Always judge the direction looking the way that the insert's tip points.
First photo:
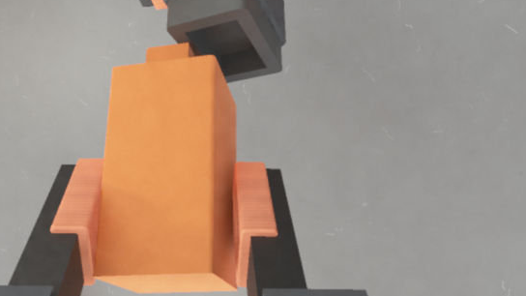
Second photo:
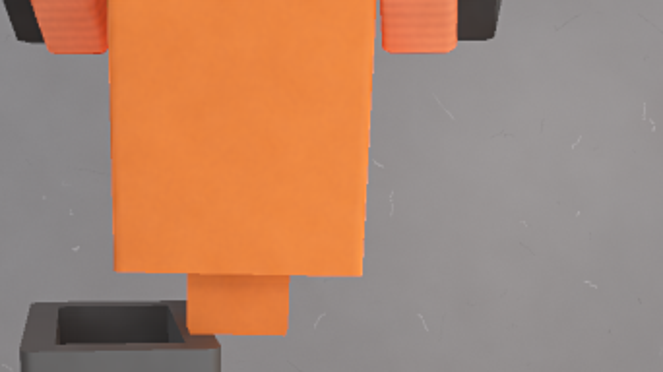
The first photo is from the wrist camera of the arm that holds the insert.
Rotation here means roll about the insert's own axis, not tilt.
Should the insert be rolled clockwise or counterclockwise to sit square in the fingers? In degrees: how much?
Clockwise, 15 degrees
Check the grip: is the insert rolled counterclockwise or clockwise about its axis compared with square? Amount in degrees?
Counterclockwise, 15 degrees
